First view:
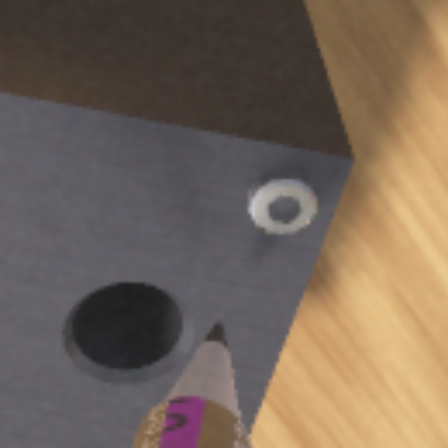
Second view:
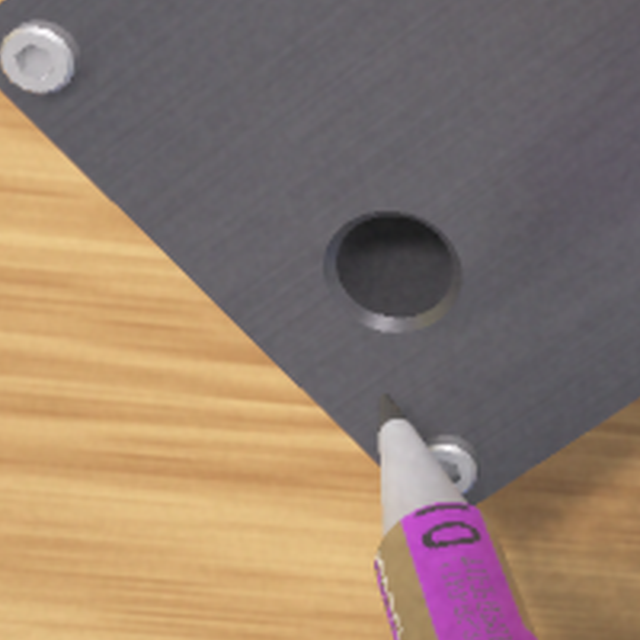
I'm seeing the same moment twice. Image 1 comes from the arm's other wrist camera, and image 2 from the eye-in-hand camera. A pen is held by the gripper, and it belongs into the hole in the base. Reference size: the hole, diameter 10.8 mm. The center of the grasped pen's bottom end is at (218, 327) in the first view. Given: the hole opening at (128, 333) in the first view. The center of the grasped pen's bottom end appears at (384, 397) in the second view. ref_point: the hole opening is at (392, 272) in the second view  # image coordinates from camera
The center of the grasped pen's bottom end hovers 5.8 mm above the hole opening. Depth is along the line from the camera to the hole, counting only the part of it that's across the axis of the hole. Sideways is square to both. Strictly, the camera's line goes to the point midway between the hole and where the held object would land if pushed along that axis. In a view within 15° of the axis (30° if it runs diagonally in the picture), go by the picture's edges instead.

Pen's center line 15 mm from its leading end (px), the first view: (203, 407)
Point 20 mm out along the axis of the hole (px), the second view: (341, 395)
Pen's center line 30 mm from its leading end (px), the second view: (456, 612)
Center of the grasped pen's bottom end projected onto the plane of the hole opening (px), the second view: (397, 363)
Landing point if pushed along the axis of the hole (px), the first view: (210, 283)

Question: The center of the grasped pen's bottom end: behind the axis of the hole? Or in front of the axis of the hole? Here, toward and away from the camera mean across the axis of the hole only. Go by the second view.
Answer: Behind

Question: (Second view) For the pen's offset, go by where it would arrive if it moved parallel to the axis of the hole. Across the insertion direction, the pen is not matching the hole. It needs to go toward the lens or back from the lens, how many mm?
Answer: Toward the lens, 9.1 mm.

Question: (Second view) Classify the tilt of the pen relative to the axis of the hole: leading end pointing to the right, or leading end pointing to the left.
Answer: Left

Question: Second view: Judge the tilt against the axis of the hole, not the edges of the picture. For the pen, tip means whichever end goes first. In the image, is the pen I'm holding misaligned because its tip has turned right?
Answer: No

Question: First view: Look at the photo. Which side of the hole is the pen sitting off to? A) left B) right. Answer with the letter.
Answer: B

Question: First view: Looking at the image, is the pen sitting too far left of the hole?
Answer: No
